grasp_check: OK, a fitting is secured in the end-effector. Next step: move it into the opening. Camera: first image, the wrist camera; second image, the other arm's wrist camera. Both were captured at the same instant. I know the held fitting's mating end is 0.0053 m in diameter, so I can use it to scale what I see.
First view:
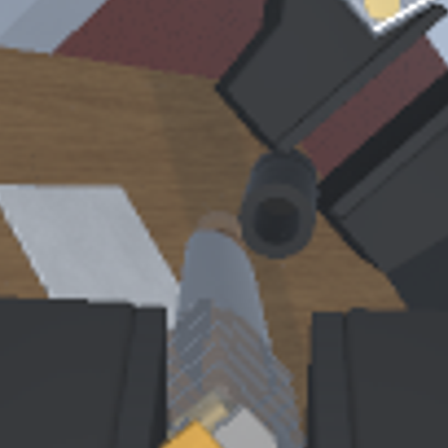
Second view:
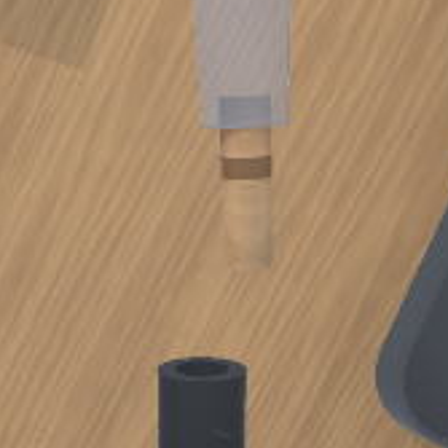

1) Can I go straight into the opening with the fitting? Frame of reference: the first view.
Not yet. Tilt the fitting's tail end 5.7° left, pivoting on its tip. Shift the fitting 6 mm right and 1 mm toward the bottom of the picture. Then push it straight in.
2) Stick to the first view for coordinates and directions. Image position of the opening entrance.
[276, 221]
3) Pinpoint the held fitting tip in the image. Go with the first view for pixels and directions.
[218, 232]
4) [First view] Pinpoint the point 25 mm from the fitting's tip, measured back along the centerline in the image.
[221, 291]
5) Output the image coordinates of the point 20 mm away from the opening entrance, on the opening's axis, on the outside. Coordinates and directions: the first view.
[268, 266]
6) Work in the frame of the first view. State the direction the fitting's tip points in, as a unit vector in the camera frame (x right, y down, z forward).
[-0.03, -0.15, 0.99]
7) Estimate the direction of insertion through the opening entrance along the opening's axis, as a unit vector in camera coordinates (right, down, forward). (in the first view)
[0.07, -0.17, 0.98]
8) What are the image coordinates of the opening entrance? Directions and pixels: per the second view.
[202, 368]
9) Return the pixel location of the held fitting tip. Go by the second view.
[249, 266]
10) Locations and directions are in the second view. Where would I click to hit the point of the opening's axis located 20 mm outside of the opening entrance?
[203, 179]
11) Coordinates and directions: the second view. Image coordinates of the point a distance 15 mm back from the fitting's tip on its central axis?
[245, 124]
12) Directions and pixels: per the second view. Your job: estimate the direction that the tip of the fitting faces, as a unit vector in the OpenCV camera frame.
[0.05, 0.94, 0.33]
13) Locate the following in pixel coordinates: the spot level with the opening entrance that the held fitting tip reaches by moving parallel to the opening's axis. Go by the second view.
[247, 359]
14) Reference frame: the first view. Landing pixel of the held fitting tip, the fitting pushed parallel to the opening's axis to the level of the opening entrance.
[225, 210]
